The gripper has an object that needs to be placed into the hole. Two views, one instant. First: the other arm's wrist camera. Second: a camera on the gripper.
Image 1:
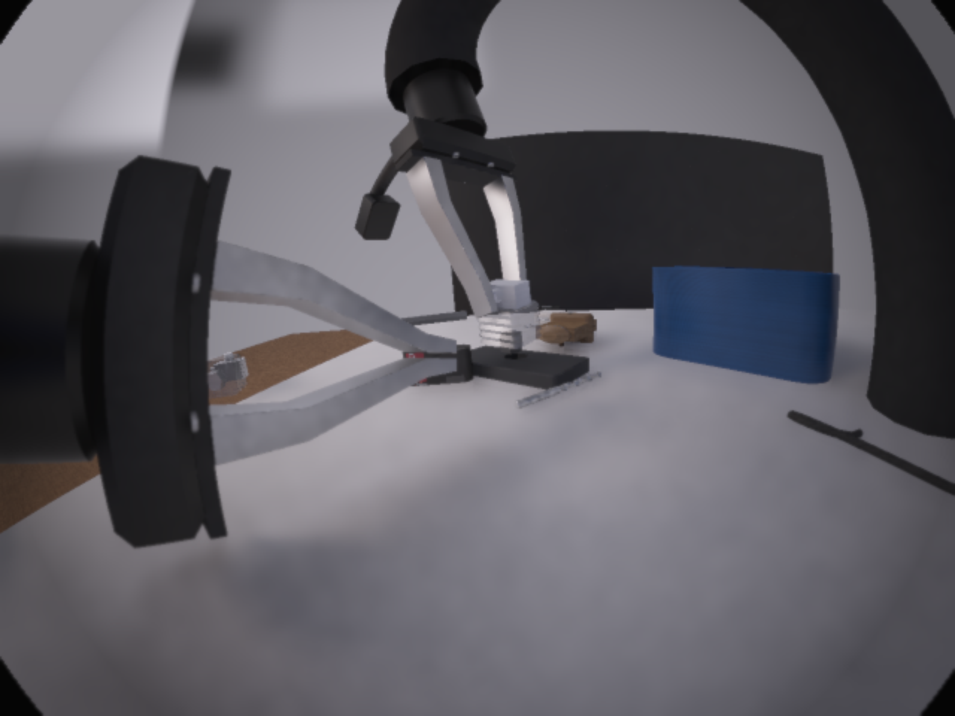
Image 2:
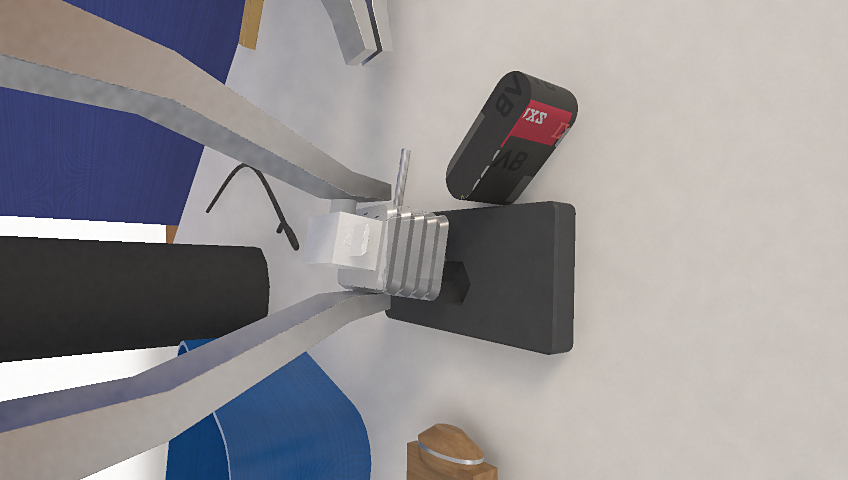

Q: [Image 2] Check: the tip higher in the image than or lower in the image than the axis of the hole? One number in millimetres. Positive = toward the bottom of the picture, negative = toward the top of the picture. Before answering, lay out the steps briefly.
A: Tip at x=434, y=260, hole at x=454, y=282
Gap along the axis ≈ 6.9 mm
Pushed straight in, it lands at x=448, y=261
Its miss has a component of 21.6 px toward the top of the picture
Scale that way ≈ 2.66 px/mm
Offset = 21.6 / 2.66 = 8.1 mm
Answer: -8.1
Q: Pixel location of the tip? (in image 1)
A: x=512, y=349
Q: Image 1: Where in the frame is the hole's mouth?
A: x=515, y=356
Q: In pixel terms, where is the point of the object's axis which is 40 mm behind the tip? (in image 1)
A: x=505, y=290
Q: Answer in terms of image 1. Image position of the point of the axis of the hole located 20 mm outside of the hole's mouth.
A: x=514, y=327
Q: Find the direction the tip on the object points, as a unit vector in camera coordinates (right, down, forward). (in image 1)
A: [0.13, 0.93, 0.35]
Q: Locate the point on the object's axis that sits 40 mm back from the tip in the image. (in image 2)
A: x=335, y=241
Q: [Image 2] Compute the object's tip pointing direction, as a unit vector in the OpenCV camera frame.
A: [0.82, 0.18, 0.54]
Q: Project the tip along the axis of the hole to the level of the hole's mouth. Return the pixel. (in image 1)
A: x=512, y=359
